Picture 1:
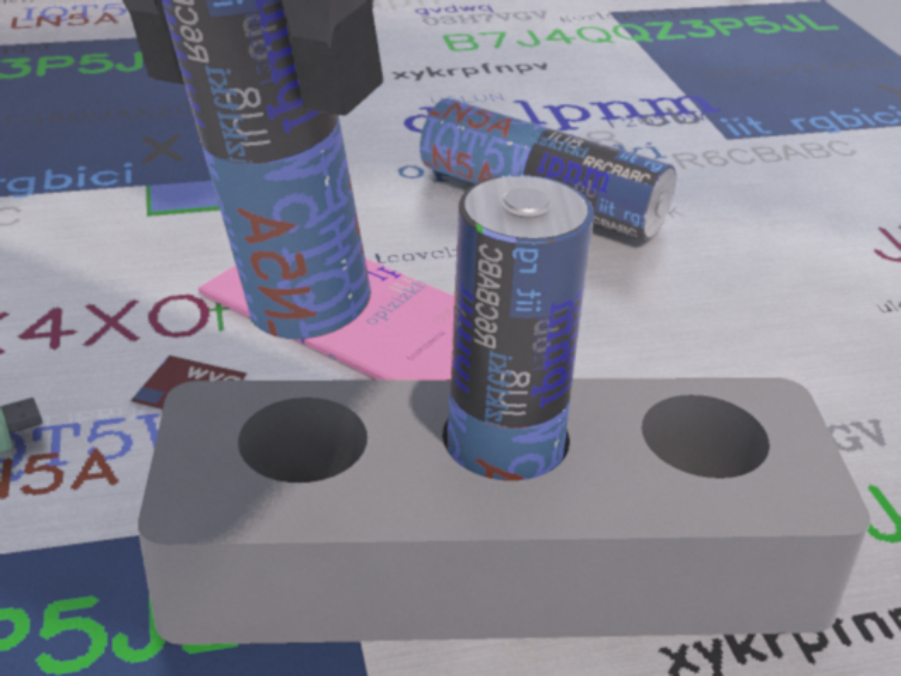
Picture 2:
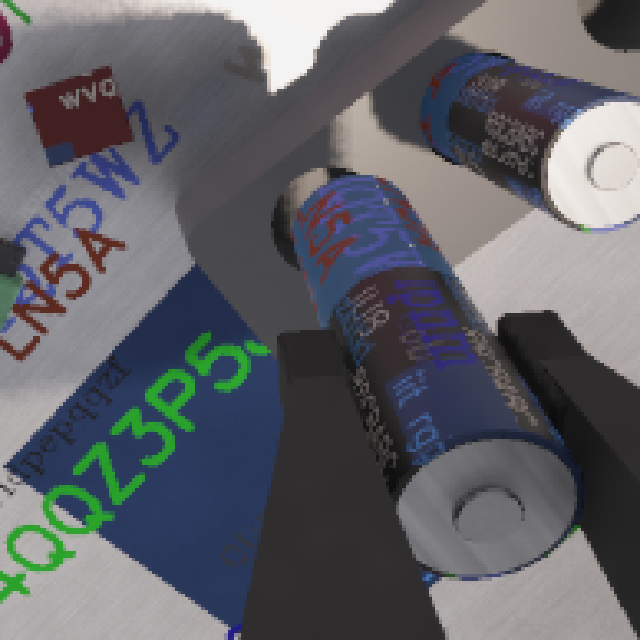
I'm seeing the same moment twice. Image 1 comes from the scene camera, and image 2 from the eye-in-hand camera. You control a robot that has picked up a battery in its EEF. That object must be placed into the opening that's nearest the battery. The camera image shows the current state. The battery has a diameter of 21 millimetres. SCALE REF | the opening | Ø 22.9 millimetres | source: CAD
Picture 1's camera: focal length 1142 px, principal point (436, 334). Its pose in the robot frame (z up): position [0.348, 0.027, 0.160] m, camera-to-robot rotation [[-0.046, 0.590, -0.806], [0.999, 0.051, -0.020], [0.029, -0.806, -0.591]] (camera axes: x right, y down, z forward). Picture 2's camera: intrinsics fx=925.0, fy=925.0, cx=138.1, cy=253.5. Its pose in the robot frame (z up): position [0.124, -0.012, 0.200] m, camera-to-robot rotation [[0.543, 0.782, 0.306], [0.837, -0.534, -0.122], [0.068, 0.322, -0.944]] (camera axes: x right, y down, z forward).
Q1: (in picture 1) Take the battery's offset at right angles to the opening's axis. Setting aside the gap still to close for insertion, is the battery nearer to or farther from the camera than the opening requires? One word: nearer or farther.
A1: farther
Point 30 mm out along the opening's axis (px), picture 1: (295, 298)
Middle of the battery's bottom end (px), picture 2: (352, 229)
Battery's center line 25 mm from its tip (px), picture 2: (386, 300)
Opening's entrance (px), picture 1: (303, 438)
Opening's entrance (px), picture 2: (327, 222)
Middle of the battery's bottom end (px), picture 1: (310, 300)
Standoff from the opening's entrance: 25.1 mm
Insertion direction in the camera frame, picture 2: [-0.07, -0.32, 0.94]
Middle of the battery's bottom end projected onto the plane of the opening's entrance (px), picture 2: (316, 192)
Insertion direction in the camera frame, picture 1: [-0.03, 0.81, 0.59]
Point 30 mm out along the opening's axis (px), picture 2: (372, 273)
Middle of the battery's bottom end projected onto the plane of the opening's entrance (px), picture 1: (315, 414)
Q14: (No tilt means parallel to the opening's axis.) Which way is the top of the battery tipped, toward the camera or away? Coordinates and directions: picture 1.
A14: toward
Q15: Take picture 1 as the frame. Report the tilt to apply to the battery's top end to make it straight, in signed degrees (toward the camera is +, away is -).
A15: -3°
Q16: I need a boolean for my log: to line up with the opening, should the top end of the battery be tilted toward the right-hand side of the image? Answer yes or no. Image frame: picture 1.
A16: yes
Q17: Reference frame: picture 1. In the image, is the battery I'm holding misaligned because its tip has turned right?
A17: Yes
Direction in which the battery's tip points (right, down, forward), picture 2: [0.00, -0.45, 0.89]
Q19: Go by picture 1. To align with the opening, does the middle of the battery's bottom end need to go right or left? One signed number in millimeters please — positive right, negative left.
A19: -2.4
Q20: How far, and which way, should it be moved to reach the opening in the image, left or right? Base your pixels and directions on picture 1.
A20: 2.4 mm left
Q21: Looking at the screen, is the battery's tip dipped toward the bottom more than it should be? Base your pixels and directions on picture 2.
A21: No
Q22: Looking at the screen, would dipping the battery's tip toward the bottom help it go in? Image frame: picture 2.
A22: Yes
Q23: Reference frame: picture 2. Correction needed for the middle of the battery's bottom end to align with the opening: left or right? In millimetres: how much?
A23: 2.6 mm right
